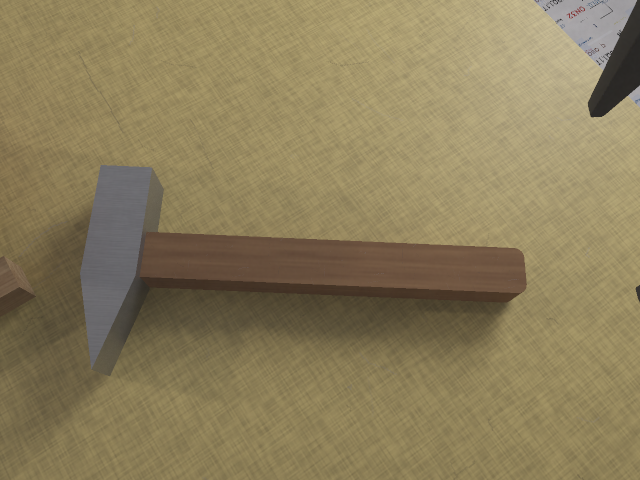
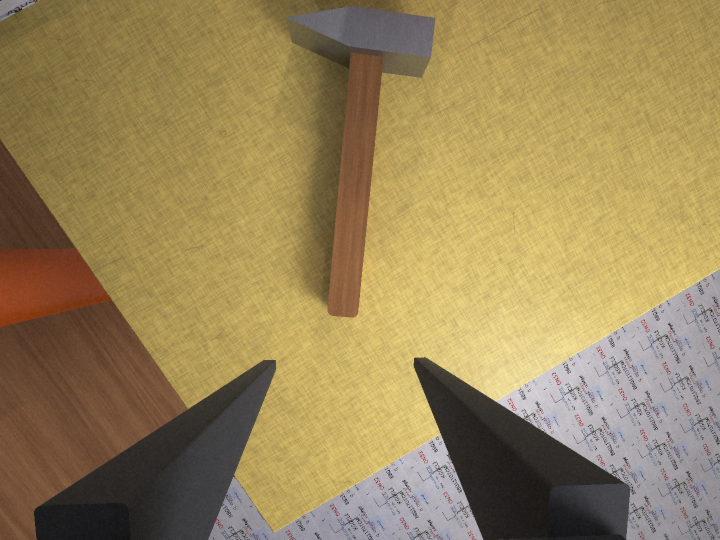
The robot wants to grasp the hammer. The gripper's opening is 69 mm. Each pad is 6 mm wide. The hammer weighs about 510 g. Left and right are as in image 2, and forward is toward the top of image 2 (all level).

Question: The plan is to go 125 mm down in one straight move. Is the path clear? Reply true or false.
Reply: false
